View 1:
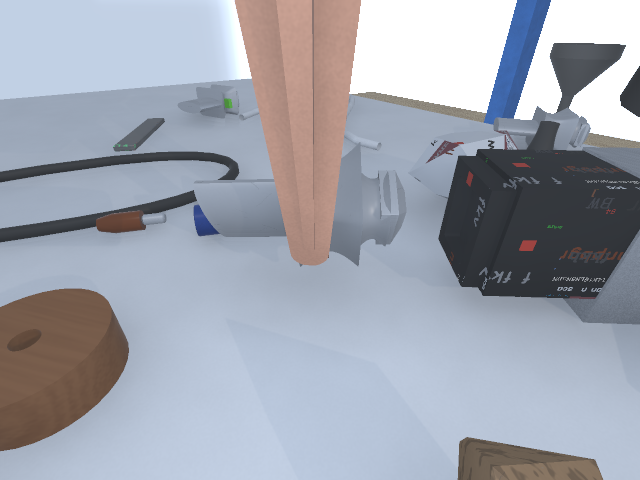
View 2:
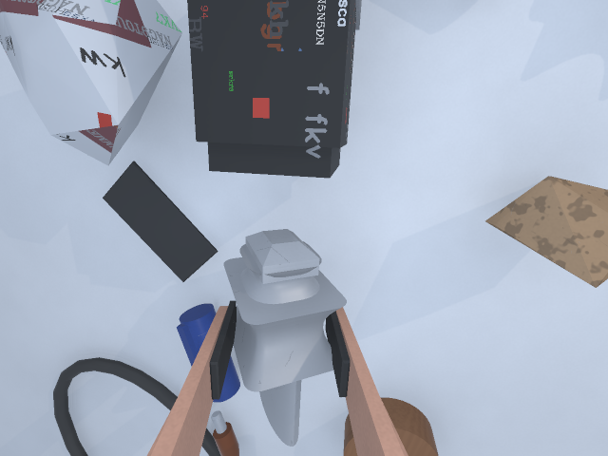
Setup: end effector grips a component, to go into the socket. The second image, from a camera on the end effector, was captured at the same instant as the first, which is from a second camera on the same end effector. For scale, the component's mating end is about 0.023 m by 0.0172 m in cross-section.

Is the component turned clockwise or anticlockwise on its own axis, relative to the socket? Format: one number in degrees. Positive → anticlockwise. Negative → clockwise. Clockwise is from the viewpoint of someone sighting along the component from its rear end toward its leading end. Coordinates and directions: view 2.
-32

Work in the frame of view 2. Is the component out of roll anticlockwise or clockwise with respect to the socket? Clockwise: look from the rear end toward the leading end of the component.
Clockwise

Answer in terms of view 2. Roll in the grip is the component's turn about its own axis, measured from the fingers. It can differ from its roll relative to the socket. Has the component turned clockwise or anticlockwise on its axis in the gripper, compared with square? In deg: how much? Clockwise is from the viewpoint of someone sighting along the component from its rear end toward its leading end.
Clockwise, 19°

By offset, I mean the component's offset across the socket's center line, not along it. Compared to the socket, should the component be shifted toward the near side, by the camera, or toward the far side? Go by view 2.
Toward the far side, 3.4 mm.

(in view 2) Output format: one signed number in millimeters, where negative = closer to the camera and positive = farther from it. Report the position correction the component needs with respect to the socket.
3.4

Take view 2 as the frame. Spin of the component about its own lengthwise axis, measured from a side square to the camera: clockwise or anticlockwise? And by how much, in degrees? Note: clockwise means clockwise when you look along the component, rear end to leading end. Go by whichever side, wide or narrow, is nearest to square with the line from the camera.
Clockwise, 18°

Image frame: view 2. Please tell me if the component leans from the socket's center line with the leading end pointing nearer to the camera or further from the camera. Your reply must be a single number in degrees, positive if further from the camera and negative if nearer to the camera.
-3

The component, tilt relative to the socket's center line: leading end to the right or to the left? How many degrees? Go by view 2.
0°

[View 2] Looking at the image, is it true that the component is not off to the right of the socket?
Yes

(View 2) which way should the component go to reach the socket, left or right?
right
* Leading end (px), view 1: (402, 209)
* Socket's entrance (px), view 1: (459, 219)
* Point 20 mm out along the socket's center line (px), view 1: (403, 218)
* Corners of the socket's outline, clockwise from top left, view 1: (459, 174), (480, 199), (460, 266), (444, 235)
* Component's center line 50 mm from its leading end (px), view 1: (264, 211)
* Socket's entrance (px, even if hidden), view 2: (284, 167)
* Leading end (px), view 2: (280, 236)
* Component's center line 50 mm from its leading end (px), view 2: (277, 362)
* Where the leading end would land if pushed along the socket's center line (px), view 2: (281, 168)
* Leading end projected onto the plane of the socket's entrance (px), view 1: (461, 210)

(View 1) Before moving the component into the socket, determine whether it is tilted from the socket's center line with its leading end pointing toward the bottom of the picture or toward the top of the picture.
Up

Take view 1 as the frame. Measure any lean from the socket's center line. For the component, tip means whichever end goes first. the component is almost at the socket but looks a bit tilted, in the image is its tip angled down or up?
its tip is angled up.

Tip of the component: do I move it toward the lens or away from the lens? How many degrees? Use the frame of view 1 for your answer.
Away from the lens, 2°

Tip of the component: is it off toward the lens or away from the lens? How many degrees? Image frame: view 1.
Toward the lens, 2°
